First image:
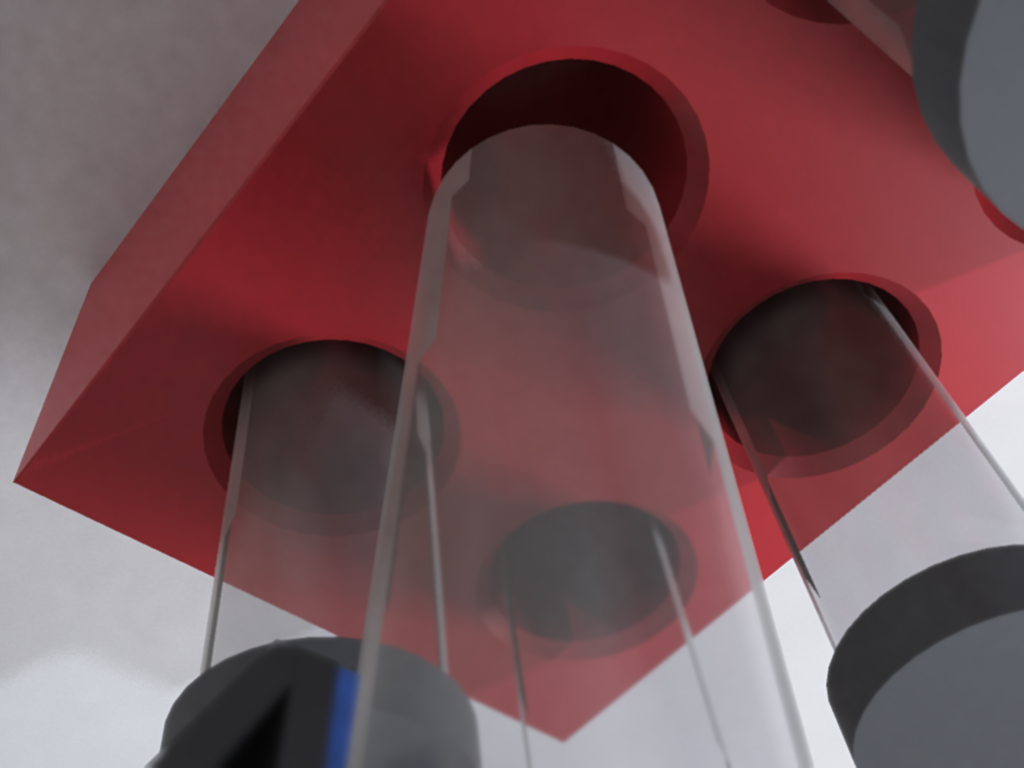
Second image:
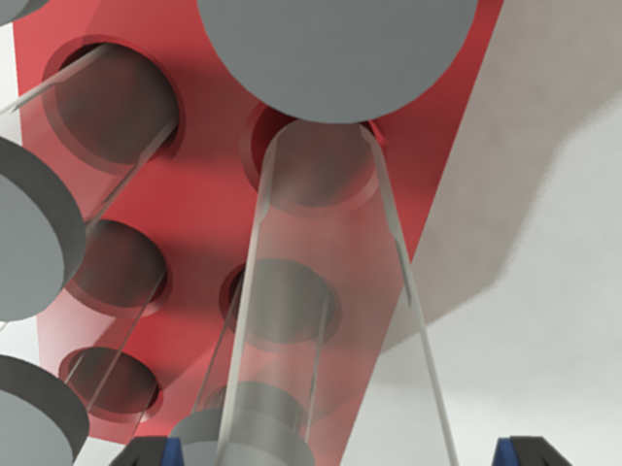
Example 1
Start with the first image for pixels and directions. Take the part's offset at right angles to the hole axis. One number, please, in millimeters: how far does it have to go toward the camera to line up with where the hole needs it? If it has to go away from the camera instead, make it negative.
-1.2 mm
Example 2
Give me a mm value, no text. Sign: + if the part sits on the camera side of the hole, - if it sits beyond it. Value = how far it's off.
1.2
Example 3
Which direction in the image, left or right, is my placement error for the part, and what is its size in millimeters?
Left, 3.7 mm
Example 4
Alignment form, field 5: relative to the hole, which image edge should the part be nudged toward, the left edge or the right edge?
Right edge
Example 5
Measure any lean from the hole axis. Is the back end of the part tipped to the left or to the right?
left
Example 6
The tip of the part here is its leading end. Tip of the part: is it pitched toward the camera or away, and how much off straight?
Away, 5°
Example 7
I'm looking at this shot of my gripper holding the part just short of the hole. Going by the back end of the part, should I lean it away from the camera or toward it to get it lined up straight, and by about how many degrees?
Away from the camera, 5°
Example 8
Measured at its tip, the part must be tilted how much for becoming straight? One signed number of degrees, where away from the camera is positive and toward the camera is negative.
-5°
